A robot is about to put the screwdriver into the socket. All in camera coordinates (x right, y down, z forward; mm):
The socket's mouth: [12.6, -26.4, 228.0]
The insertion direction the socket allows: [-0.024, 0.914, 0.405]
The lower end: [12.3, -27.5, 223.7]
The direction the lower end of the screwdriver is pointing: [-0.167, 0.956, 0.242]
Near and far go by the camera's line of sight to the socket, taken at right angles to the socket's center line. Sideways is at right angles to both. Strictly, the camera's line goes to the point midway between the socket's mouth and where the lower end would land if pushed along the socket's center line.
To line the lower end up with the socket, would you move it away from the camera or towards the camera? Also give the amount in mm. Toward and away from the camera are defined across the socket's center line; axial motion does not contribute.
Away, 3.5 mm

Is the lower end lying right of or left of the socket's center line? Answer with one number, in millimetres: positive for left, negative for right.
0.1

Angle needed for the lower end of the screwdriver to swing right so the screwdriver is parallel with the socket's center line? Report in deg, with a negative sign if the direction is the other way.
8

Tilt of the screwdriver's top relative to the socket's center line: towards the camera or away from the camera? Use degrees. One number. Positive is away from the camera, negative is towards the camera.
10
